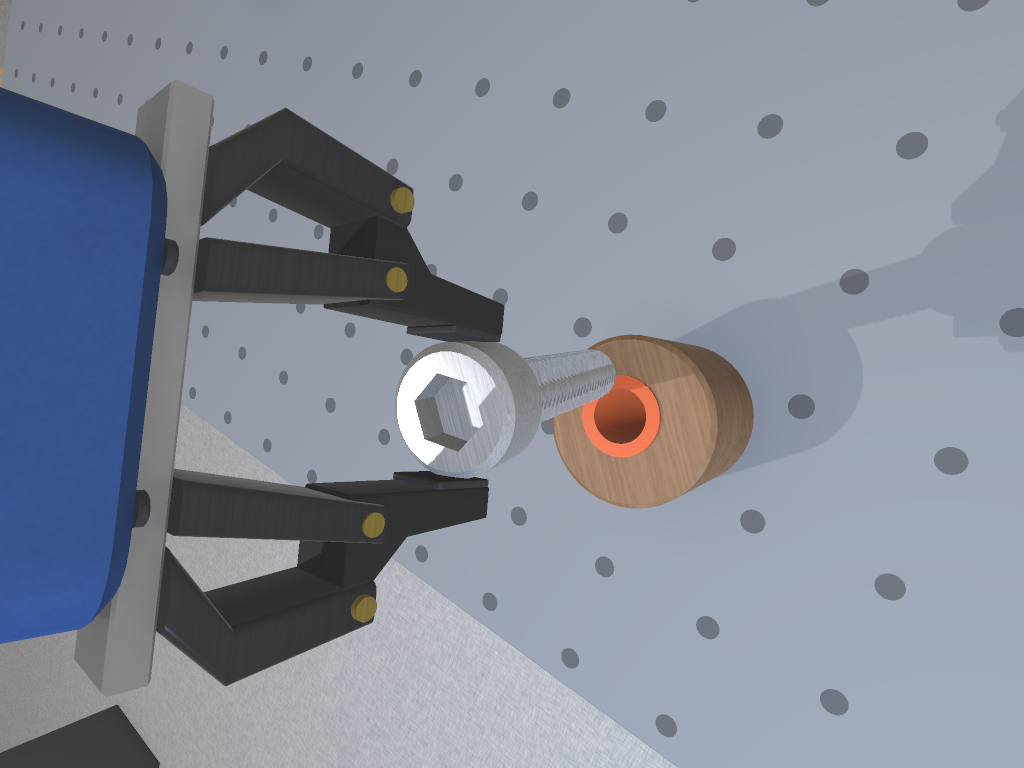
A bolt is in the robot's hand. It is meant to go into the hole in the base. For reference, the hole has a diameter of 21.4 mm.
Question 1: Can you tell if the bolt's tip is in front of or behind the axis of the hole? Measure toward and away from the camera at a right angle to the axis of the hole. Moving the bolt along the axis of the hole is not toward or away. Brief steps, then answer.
Leading end at (592, 373), hole at (619, 416)
Gap along the axis ≈ 1.7 mm
Pushed straight in, it lands at (593, 373)
Its miss has a component of 23.8 px away from the viewer
Scale that way ≈ 2.37 px/mm
Offset = 23.8 / 2.37 = 10.0 mm
So: Behind
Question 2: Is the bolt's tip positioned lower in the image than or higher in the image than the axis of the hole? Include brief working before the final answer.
Leading end at (592, 373), hole at (619, 416)
Gap along the axis ≈ 1.7 mm
Pushed straight in, it lands at (593, 373)
Its miss has a component of 43.1 px toward the top of the picture
Scale that way ≈ 2.56 px/mm
Offset = 43.1 / 2.56 = 16.8 mm
So: Higher
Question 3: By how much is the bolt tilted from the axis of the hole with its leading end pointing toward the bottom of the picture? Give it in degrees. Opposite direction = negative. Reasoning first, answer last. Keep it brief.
Leading end at (592, 373)
50 mm back along its center line: (547, 385)
If it were straight, that would be at (526, 371)
The difference has a component of 15.3 px toward the bottom of the picture
At about 3.13 px/mm, that's 15.3 / 3.13 = 4.9 mm
Its rear end leans asin(4.9 / 50) = 6° that way, so its leading end points toward the top of the picture
So: -6
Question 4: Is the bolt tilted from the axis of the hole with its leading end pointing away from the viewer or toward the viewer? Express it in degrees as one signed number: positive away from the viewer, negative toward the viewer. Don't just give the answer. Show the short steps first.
If it were straight, the bolt would be seen about 25° from end-on
It's seen about 17° from end-on
Its rear end leans 25 - 17 = 8° toward the viewer, so its leading end points away from the viewer
So: 8
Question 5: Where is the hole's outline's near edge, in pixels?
(646, 415)
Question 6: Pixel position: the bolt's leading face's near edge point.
(614, 372)
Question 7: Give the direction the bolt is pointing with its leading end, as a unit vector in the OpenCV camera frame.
[0.41, -0.09, 0.91]
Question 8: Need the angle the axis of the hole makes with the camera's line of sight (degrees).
22
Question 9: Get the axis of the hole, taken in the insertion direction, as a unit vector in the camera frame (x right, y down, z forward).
[0.54, 0.00, 0.84]
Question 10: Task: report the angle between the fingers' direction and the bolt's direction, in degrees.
20
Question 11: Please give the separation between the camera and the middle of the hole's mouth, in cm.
23.3 cm
